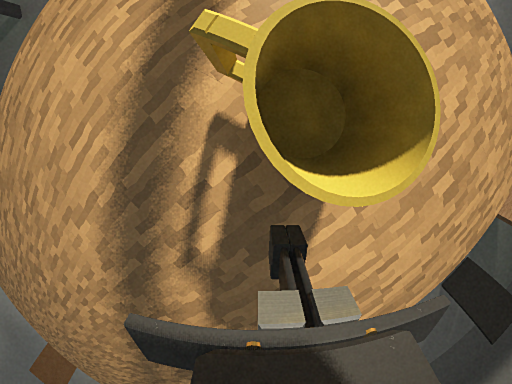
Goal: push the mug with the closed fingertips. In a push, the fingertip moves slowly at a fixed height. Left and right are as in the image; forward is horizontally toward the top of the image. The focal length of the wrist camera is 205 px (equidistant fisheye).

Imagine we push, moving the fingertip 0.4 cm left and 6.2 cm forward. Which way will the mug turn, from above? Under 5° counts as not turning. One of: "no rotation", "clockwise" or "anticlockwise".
clockwise

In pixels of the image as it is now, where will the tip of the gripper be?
(280, 131)

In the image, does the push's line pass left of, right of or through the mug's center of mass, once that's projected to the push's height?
Left of it

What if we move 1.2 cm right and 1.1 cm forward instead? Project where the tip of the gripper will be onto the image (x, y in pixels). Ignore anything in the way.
(305, 224)

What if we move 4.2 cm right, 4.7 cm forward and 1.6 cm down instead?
(348, 159)

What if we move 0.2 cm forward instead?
(284, 238)

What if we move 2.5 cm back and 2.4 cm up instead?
(285, 299)

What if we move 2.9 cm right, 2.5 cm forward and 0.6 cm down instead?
(332, 198)

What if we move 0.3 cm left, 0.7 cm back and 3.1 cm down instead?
(274, 228)

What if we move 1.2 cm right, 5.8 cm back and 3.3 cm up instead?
(301, 340)

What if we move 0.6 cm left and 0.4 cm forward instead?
(274, 235)
